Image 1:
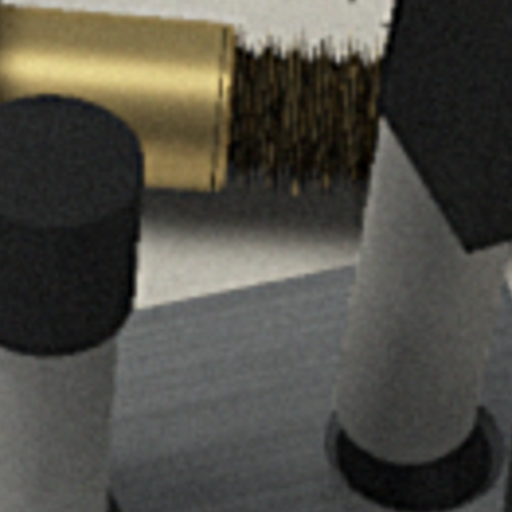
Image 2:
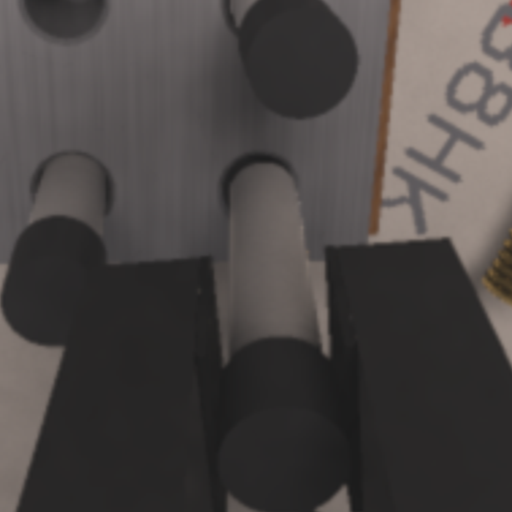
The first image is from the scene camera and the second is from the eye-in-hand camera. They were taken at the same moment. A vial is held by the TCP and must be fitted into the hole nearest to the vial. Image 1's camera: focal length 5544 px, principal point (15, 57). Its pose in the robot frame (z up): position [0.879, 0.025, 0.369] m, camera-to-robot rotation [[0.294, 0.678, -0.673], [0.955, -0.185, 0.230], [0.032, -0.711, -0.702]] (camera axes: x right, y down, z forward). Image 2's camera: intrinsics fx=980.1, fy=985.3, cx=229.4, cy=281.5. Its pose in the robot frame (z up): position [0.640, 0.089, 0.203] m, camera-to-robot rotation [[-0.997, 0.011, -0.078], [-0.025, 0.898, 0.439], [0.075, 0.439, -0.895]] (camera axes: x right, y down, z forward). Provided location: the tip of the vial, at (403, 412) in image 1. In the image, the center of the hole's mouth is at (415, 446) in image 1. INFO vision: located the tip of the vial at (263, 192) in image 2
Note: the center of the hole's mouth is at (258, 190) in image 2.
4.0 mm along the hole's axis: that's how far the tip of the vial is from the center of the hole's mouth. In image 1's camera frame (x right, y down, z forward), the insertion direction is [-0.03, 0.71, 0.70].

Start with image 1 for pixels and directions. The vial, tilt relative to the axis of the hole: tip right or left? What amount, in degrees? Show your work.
Tip at (403, 412)
20 mm back along its center line: (435, 245)
If it were straight, that would be at (425, 230)
The difference has a component of 11.9 px right
At about 13.66 px/mm, that's 11.9 / 13.66 = 0.9 mm
Its tail end leans asin(0.9 / 20) = 3° that way, so its tip points left
Answer: left, 3 degrees
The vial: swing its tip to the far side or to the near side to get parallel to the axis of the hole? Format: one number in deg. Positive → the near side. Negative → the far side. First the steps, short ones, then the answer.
If it were straight, the vial would be seen about 42° from end-on
It's seen about 38° from end-on
Its tail end leans 42 - 38 = 4° to the near side, so its tip points to the far side
Answer: 4
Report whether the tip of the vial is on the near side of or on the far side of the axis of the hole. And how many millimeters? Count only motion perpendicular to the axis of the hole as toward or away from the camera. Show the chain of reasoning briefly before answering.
Image 1: tip at (403, 412), hole at (415, 446)
Image 2: tip at (263, 192), hole at (258, 190)
Let g be the gap along the axis, d the offset away from image 1's camera, and s the offset to the right in image 1
s ≈ -1.2 mm
In image 1 it looks 2.5 mm out along the axis: 0.67 g + 0.75 d = 2.5
In image 2 it looks 0.6 mm across the axis (right is positive): 0.74 d - 0.67 s = 0.6
Solving: g = 4.0 mm, d = -0.3 mm
Answer: near side, 0.3 mm
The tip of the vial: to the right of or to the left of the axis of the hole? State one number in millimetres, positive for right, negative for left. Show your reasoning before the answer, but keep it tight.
Tip at (403, 412), hole at (415, 446)
Gap along the axis ≈ 4.0 mm
Pushed straight in, it lands at (399, 446)
Its miss has a component of 15.9 px left
Scale that way ≈ 13.1 px/mm
Offset = 15.9 / 13.1 = 1.2 mm
Answer: -1.2
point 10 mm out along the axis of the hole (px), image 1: (425, 358)
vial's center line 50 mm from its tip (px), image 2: (275, 351)
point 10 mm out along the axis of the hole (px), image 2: (265, 213)
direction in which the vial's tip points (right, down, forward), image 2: [0.00, -0.45, 0.89]
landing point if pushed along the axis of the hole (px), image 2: (260, 184)
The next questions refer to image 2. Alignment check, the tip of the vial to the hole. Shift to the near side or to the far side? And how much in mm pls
far side, 1.1 mm
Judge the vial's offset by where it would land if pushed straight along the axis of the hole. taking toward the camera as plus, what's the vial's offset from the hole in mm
+1.1 mm
